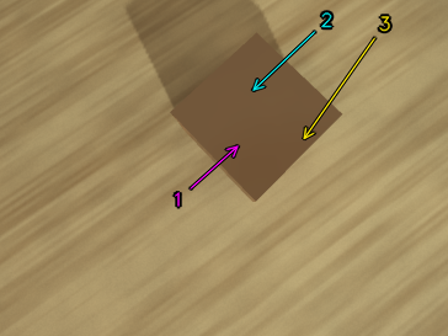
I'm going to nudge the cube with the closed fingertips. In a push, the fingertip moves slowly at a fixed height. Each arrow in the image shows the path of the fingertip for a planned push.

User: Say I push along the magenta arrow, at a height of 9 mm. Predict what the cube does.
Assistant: It slides along with almost no turn.
